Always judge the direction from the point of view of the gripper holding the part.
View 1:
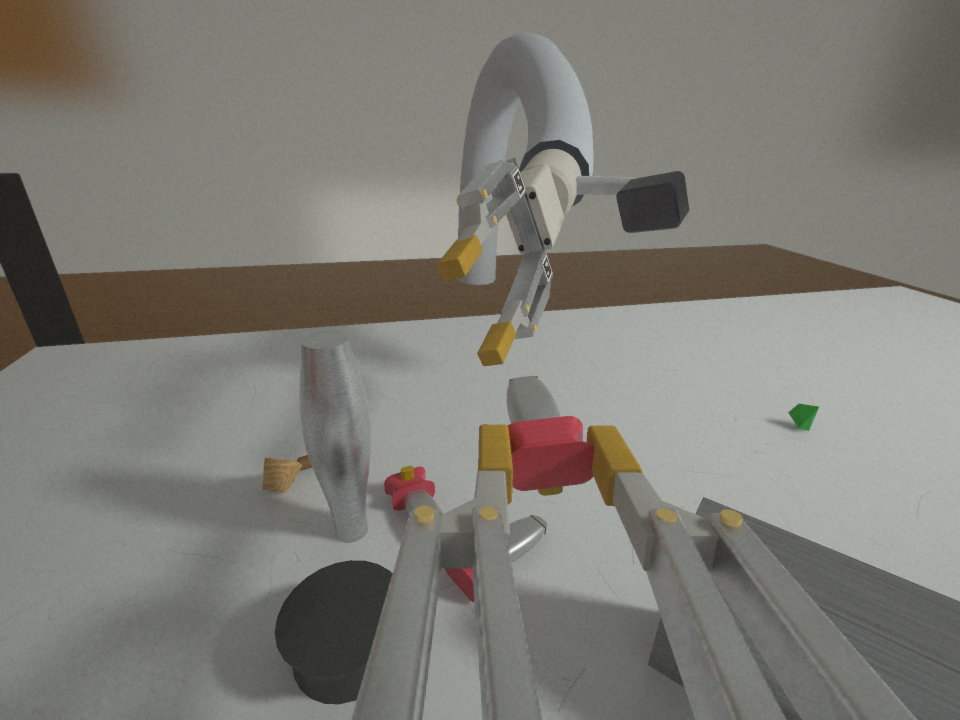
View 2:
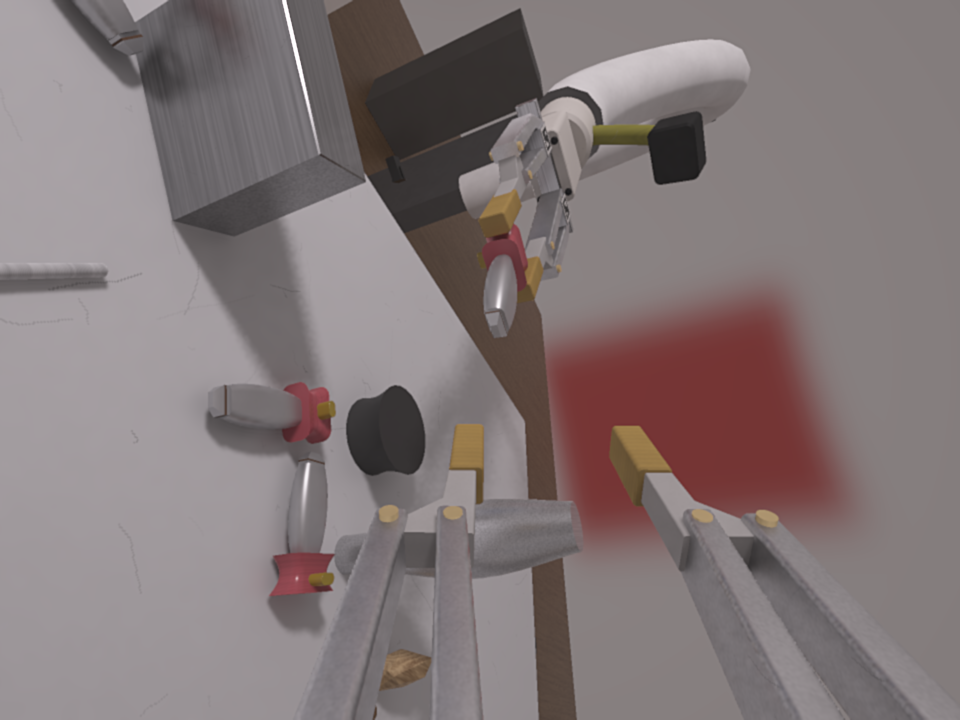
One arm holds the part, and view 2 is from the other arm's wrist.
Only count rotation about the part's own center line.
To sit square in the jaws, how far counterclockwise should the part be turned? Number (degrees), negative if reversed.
-6
